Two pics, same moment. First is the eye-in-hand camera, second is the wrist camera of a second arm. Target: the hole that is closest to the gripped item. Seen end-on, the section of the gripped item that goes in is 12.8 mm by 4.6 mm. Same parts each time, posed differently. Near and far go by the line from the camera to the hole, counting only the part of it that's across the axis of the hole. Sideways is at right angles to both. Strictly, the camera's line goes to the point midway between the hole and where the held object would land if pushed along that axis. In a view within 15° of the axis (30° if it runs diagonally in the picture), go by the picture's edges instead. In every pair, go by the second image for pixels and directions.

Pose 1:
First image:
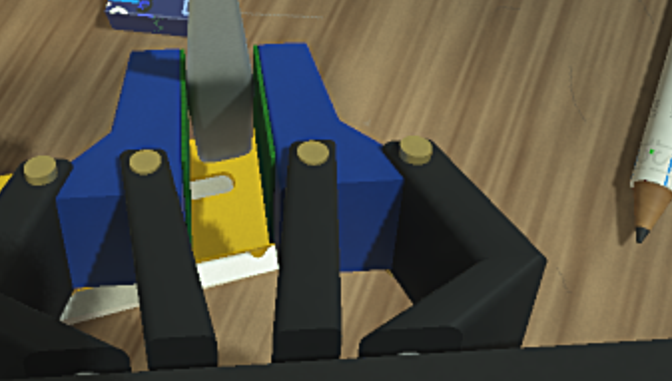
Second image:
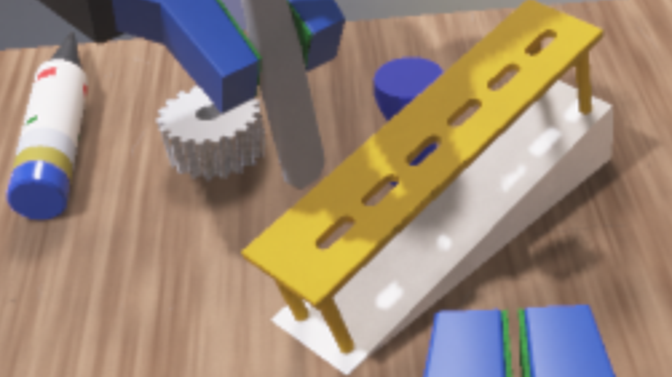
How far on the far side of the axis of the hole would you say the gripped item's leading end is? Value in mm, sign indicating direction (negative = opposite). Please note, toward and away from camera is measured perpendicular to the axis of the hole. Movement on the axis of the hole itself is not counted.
-0.8
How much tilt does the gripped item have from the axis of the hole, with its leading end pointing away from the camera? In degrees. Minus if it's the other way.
-4
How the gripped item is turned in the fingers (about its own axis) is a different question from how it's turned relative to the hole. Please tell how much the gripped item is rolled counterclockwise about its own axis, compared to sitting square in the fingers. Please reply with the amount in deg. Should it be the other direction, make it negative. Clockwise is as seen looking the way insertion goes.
+8
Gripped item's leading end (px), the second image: (307, 181)
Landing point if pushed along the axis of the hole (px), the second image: (330, 236)
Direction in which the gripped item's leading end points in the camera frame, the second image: [0.03, 0.69, 0.72]

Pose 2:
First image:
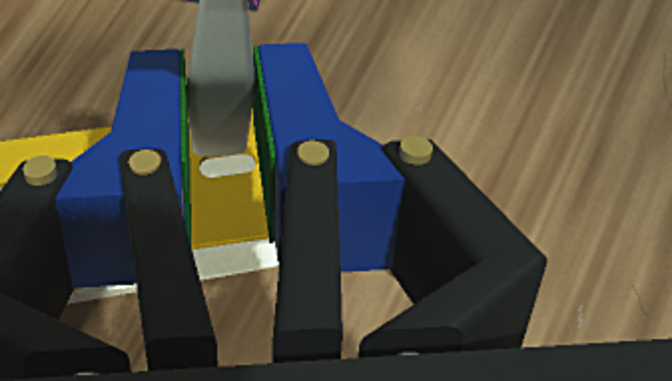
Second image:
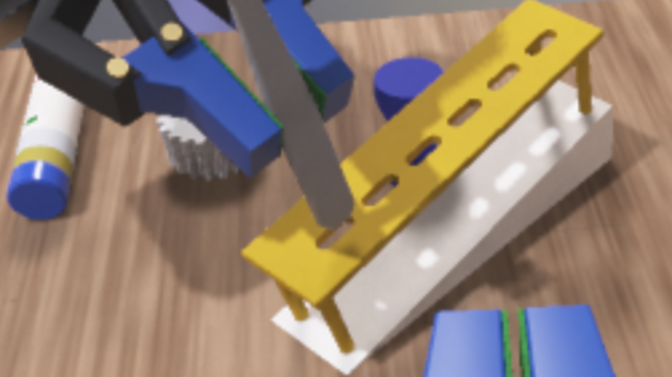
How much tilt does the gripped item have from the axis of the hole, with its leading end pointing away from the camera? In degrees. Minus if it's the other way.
-2
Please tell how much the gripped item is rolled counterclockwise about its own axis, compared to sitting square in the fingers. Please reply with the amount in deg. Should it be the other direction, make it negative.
0
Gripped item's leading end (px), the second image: (340, 221)
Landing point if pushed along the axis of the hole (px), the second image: (344, 231)
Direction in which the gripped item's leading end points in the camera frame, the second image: [0.15, 0.62, 0.77]

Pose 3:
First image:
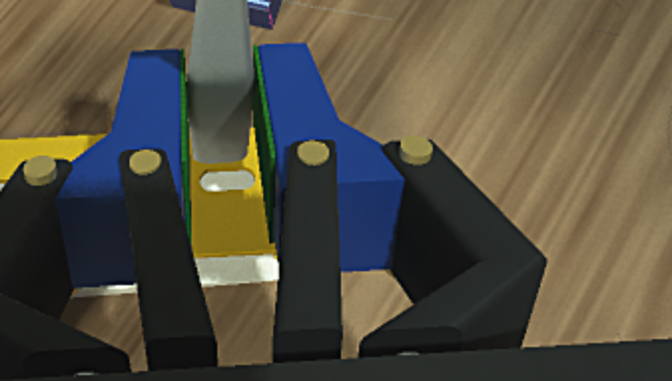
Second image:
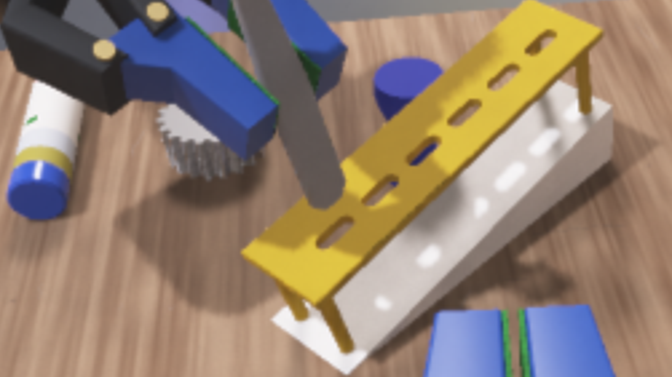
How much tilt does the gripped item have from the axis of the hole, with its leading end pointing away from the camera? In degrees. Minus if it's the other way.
0
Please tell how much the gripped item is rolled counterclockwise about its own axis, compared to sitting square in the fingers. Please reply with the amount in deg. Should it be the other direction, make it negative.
0
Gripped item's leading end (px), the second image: (331, 201)
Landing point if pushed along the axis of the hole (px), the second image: (343, 230)
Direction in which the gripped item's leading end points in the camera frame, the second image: [0.11, 0.60, 0.79]

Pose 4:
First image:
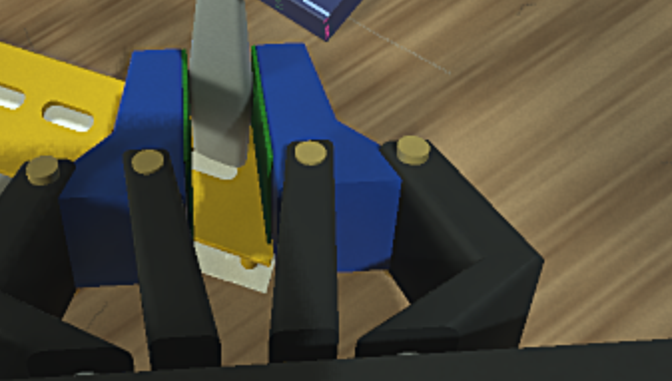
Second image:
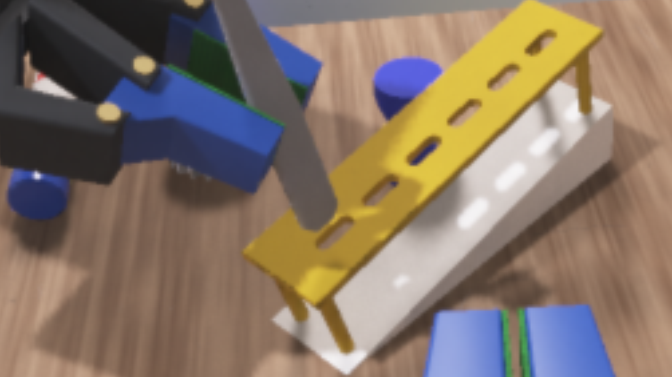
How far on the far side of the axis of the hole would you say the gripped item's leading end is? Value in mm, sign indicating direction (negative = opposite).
-1.3
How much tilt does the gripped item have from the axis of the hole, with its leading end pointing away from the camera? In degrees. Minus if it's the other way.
0
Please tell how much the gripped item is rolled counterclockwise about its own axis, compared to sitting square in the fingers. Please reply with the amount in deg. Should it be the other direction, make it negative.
-25
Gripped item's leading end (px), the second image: (322, 222)
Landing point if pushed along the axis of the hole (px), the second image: (329, 238)
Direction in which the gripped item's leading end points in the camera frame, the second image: [0.11, 0.60, 0.79]

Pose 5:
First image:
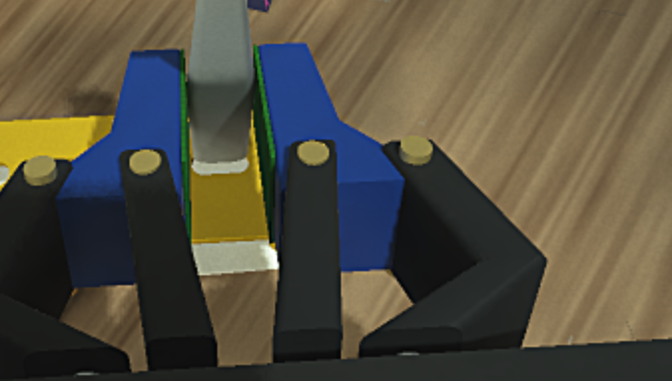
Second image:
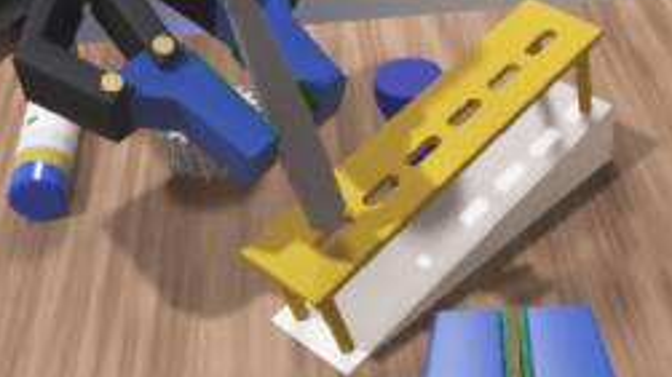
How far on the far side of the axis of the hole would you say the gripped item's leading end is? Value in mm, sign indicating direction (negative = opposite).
0.0
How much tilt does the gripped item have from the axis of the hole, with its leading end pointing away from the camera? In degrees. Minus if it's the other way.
0
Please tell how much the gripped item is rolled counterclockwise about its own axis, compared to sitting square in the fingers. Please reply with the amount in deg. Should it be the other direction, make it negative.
0
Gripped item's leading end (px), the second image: (331, 223)
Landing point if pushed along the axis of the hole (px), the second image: (334, 232)
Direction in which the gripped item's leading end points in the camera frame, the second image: [0.11, 0.60, 0.79]

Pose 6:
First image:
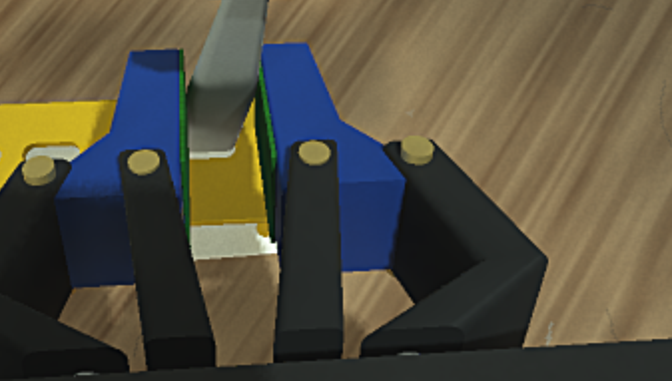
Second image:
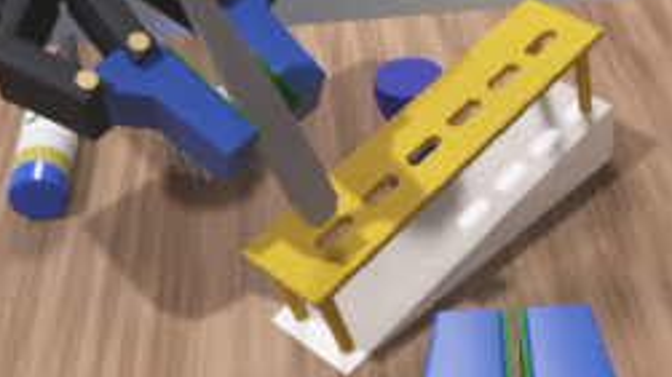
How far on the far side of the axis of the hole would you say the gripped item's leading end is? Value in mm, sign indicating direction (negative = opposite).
+1.5
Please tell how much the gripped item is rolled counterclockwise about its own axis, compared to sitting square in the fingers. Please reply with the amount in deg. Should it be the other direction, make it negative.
0
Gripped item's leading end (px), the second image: (326, 217)
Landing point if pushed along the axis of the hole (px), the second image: (331, 229)
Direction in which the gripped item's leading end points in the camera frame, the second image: [0.21, 0.58, 0.78]
